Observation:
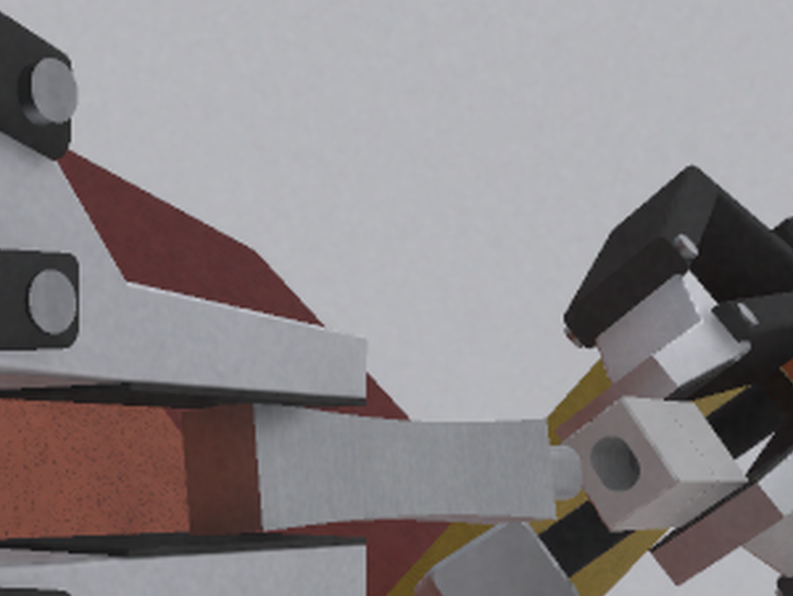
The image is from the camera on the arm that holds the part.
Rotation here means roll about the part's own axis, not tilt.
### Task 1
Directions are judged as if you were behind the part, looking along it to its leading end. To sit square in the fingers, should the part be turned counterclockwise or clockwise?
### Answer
Clockwise
